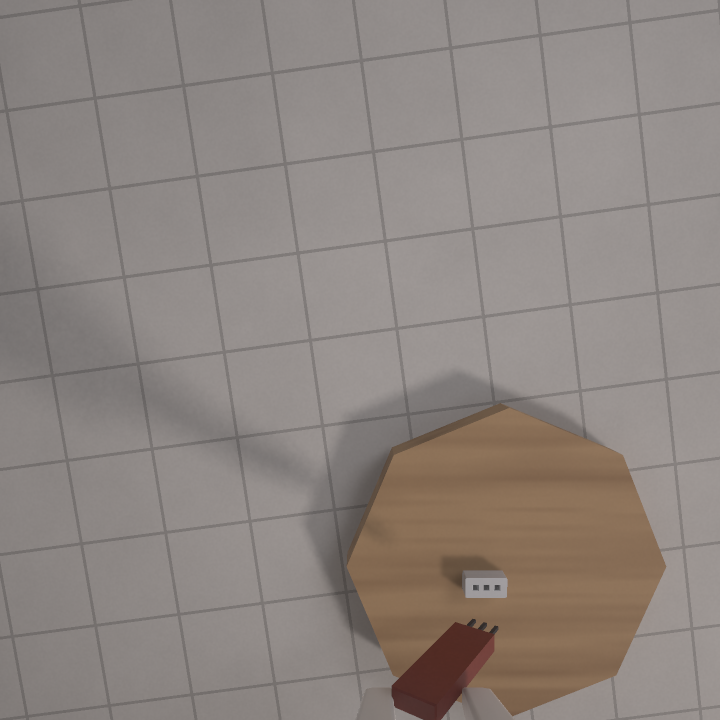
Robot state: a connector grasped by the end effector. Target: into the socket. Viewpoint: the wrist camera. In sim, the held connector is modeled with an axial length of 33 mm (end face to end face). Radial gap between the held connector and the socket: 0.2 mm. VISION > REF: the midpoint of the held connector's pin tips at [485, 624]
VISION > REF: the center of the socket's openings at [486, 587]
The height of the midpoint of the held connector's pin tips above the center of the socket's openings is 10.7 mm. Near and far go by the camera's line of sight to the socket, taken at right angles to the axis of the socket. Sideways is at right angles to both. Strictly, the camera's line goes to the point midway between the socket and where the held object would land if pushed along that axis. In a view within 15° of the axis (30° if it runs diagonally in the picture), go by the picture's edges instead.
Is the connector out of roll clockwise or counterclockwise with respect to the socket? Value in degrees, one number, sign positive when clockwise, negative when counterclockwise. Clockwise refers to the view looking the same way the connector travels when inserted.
0
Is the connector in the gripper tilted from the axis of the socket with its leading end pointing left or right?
right
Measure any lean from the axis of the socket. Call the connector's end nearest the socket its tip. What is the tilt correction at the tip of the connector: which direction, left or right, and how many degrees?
Left, 30°
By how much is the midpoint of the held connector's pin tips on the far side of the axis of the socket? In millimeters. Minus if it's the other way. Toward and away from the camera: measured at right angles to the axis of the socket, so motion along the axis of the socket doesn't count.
1
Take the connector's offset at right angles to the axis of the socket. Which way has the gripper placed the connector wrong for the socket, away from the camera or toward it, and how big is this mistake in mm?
Away from the camera, 1 mm.
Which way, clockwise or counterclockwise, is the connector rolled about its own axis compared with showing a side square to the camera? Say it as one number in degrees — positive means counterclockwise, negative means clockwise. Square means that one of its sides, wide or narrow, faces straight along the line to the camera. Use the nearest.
35
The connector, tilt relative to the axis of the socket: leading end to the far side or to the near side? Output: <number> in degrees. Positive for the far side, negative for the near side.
17
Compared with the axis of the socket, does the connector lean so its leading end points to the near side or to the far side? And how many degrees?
17° to the far side
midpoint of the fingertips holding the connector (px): [427, 697]
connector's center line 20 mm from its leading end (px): [445, 668]
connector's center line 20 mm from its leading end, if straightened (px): [510, 684]
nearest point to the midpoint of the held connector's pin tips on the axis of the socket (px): [497, 611]
